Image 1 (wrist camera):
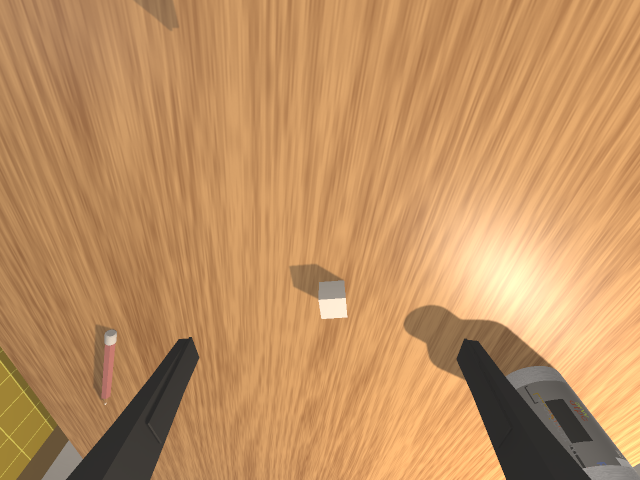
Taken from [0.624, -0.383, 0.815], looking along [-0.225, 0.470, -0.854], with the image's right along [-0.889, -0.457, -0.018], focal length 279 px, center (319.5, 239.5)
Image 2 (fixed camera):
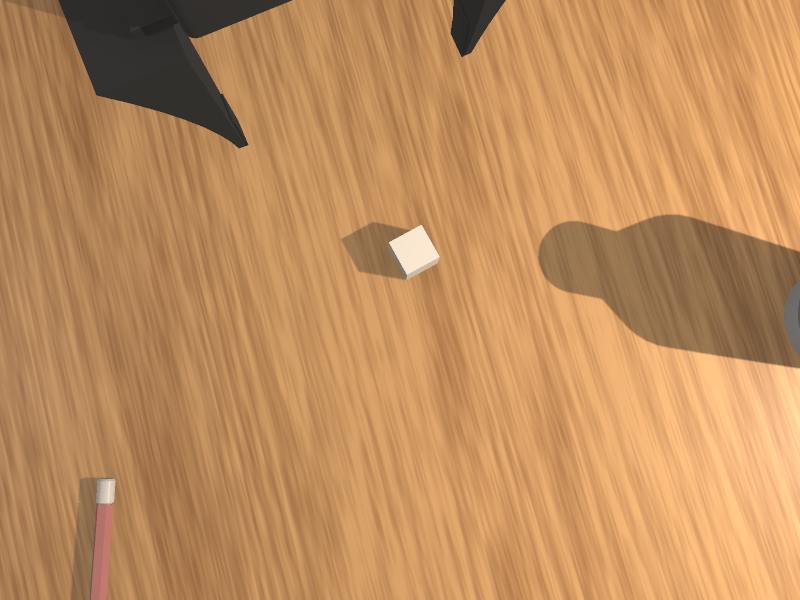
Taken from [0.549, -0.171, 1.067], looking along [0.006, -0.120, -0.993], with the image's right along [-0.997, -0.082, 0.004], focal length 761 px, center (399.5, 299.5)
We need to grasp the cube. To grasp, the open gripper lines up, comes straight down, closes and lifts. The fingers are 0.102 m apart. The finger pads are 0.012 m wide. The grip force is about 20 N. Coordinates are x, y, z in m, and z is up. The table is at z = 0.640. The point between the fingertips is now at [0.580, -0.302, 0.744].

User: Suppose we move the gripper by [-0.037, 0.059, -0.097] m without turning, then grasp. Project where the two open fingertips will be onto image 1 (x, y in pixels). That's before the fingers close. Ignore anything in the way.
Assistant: [270, 301] and [395, 302]

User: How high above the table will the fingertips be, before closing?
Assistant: 0.007 m

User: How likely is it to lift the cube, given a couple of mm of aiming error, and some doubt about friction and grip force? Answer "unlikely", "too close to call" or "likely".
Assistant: likely

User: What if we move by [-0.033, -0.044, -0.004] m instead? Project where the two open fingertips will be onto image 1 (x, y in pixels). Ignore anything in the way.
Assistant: [321, 295] and [616, 296]

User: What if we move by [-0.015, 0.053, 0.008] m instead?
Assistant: [192, 436] and [412, 439]

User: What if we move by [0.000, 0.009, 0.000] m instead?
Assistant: [190, 359] and [444, 361]

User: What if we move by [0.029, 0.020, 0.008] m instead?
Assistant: [98, 371] and [370, 373]

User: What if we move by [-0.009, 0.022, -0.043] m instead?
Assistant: [232, 310] and [413, 310]

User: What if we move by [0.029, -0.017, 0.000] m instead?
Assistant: [123, 292] and [425, 292]

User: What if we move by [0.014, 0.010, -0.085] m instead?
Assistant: [222, 239] and [378, 239]

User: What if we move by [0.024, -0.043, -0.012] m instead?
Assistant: [172, 220] and [479, 219]
